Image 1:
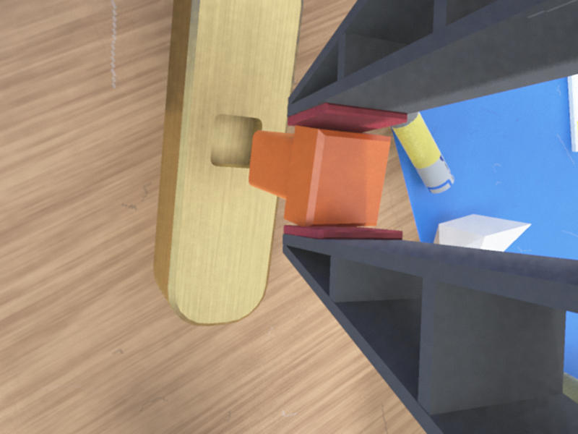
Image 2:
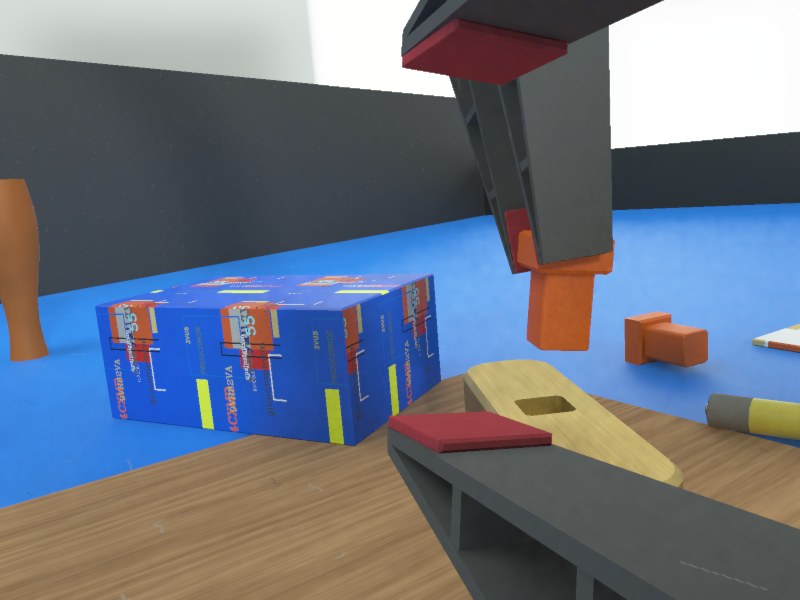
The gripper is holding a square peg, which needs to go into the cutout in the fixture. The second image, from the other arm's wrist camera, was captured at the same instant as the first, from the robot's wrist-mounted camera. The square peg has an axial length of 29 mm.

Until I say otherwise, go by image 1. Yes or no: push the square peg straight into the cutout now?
No. Tilt the square peg's tail end 7° toward the viewer, pivoting on its tip. Move the square peg 1 mm toward the top of the picture and 4 mm toward the viewer. Then push it straight in.
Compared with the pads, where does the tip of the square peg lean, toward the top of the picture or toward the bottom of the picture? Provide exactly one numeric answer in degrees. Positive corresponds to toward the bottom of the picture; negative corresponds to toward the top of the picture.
-12
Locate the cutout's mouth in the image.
(236, 142)
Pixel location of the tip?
(273, 159)
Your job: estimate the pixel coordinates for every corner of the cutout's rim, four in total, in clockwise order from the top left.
(214, 113), (263, 118), (257, 169), (209, 165)
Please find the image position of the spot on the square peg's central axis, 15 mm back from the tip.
(309, 169)
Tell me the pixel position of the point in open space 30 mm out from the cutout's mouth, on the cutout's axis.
(286, 158)
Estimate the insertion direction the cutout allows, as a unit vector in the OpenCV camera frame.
[-0.45, -0.24, 0.86]
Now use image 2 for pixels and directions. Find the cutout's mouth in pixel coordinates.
(544, 405)
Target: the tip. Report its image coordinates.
(556, 345)
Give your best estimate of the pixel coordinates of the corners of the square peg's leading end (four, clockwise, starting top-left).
(524, 339), (572, 340), (590, 351), (539, 350)
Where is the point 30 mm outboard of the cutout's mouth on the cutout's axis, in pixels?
(539, 295)
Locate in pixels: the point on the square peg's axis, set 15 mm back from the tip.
(560, 288)
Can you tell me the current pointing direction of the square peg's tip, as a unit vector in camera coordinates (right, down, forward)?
[-0.04, 0.99, 0.15]
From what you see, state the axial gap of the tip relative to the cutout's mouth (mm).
17
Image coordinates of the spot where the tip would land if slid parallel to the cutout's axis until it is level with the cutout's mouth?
(559, 406)
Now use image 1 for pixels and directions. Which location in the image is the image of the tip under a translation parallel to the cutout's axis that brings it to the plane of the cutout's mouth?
(247, 150)
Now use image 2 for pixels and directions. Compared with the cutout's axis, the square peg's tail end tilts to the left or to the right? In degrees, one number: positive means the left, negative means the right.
-6
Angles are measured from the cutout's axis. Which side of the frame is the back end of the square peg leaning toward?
Right
